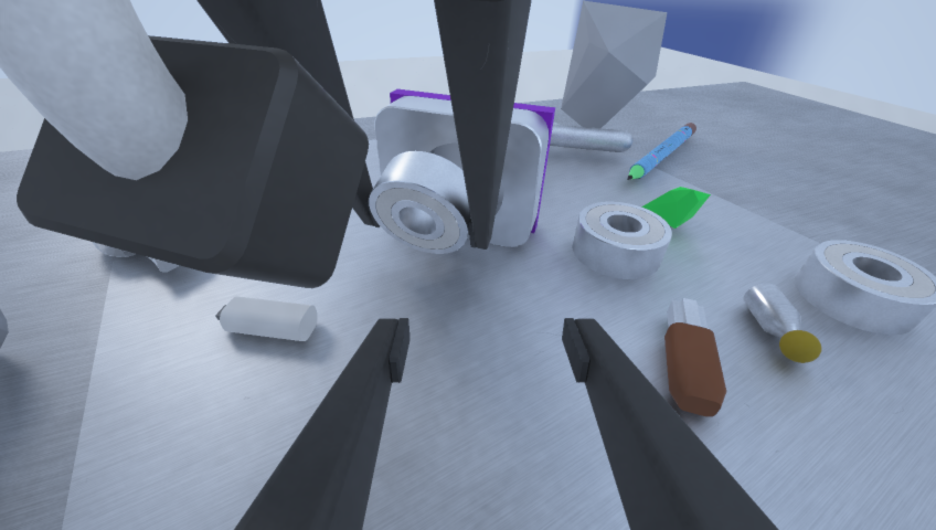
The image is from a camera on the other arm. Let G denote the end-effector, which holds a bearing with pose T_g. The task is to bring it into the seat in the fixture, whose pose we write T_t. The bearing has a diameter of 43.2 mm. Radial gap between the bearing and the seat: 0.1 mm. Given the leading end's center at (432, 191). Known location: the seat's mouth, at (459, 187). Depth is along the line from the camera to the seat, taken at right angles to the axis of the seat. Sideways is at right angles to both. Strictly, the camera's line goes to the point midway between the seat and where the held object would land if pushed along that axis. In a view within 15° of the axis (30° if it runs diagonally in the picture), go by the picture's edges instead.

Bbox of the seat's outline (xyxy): [418, 143, 503, 226]
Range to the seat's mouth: 19.3 cm
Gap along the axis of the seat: 0.0210 m
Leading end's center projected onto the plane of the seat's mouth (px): (449, 172)
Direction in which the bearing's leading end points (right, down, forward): [0.30, -0.79, 0.53]
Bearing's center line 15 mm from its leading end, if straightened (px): (418, 208)
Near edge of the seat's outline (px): (486, 156)
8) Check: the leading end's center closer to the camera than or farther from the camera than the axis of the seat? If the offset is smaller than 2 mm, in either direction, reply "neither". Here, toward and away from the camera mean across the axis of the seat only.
Closer
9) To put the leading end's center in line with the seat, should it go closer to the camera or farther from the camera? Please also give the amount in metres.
Farther, 0.0027 m
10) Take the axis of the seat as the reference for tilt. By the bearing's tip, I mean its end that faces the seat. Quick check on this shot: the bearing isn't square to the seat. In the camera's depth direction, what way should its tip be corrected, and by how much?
Away from the camera, 15°
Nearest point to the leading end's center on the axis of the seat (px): (444, 208)
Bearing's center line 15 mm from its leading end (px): (419, 217)
